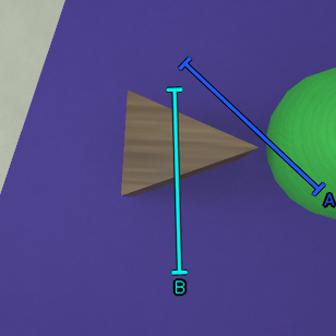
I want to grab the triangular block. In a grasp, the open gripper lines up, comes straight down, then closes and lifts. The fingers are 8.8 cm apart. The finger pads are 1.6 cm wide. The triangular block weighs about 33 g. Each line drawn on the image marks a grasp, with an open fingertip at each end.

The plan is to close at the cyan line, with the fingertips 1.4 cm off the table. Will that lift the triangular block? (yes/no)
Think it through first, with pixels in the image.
Open fingertips: [174, 89] and [179, 272]
Way in: clear.
The fingers overlap it by 3.1 cm from their tips.
Width at the pads: 3.2 cm
Once gripped, the pads press on it about 20° from head-on.
Weight: about 33 g
Center of mass: [170, 150], 0.3 cm horizontally from the middle of where it's gripped
The pads can hold that.
Answer: yes
